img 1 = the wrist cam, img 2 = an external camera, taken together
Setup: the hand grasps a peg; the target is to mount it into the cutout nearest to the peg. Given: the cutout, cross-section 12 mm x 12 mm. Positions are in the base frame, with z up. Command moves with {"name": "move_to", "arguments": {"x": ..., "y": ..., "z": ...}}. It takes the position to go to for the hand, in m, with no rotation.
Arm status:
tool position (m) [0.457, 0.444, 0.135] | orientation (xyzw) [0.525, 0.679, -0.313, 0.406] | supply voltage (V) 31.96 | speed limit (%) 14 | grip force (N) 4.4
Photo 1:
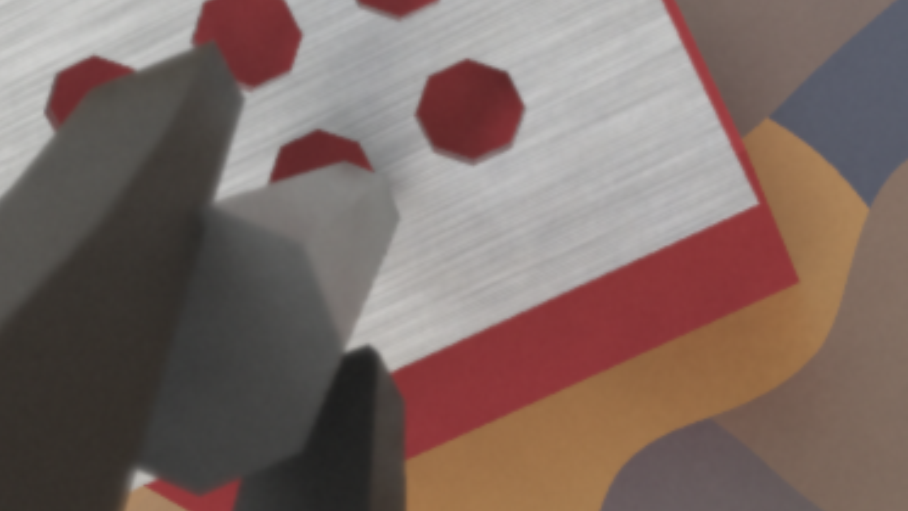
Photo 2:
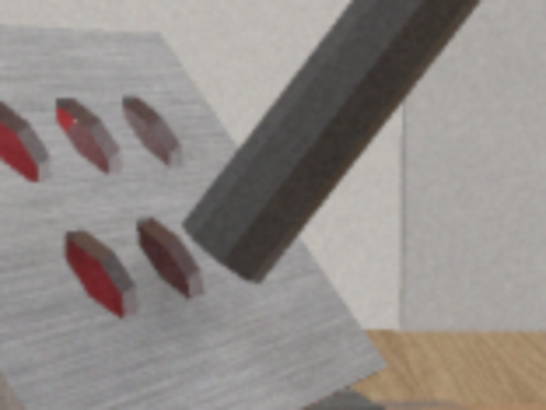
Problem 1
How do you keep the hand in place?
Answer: {"name": "move_to", "arguments": {"x": 0.457, "y": 0.444, "z": 0.135}}
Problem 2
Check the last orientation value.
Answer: [0.525, 0.679, -0.313, 0.406]
